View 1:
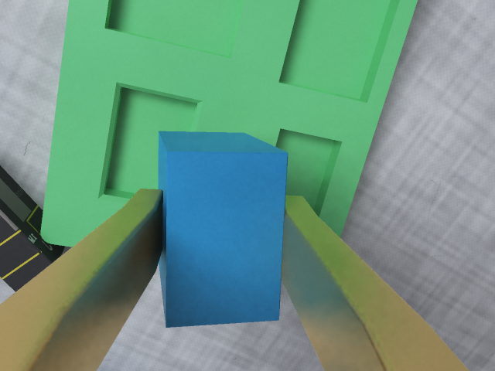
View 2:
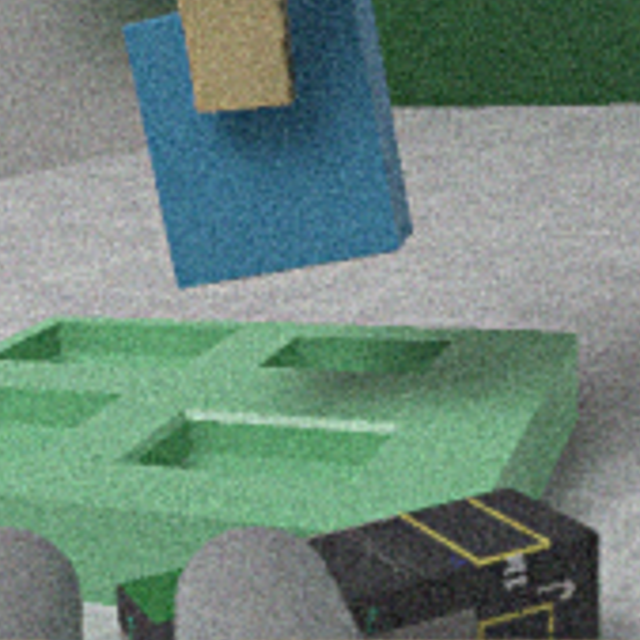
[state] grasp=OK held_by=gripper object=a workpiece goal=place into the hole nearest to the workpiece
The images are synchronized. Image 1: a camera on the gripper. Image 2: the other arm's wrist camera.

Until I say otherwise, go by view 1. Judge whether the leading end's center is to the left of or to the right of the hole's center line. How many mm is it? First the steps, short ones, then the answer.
Leading end at [200, 195], hole at [149, 150]
Gap along the axis ≈ 38.7 mm
Pushed straight in, it lands at [197, 167]
Its miss has a component of 48.7 px to the right
Scale that way ≈ 2.09 px/mm
Offset = 48.7 / 2.09 = 23.3 mm
Answer: 23.3 mm right
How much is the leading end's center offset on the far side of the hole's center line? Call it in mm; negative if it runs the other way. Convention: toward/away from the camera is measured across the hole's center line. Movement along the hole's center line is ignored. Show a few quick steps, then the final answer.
View 1: leading end at [200, 195], hole at [149, 150]
View 2: leading end at [298, 260], hole at [259, 442]
Let g be the gap along the axis, d the offset away from view 1's camera, and s the offset to the right in view 1
s ≈ 23.3 mm
In view 1 it looks 13.7 mm out along the axis: 0.27 g + 0.95 d - 0.17 s = 13.7
In view 2 it looks 43.5 mm out along the axis: 0.94 g - 0.08 d + 0.33 s = 43.5
Solving: g = 38.7 mm, d = 7.6 mm
Answer: 7.6
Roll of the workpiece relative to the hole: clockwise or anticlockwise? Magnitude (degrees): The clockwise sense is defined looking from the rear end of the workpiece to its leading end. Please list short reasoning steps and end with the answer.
Across its leading end, its midline runs from [158, 195] to [242, 194]
Matched to the hole, that would run from [158, 188] to [241, 202]
So it's rolled about 10° anticlockwise
Answer: 10 deg anticlockwise
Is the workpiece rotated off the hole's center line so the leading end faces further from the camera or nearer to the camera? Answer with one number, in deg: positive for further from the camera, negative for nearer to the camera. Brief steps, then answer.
Leading end at [200, 195]
50 mm back along its center line: [219, 229]
If it were straight, that would be at [207, 250]
The difference has a component of 20.6 px nearer to the camera
At about 2.83 px/mm, that's 20.6 / 2.83 = 7.3 mm
Its rear end leans asin(7.3 / 50) = 8° that way, so its leading end points further from the camera
Answer: 8
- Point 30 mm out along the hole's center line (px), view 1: [145, 169]
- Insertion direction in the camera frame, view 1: [-0.13, -0.33, 0.93]
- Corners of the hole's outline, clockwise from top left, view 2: [125, 459], [187, 411], [391, 425], [345, 480]
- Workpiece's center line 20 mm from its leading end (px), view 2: [282, 180]
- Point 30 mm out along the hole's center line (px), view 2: [250, 320]
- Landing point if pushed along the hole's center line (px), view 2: [307, 411]
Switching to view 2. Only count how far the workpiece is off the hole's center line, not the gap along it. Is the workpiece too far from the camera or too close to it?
Too far from the camera, by 21.1 mm.
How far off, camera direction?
21.1 mm too far from the camera.
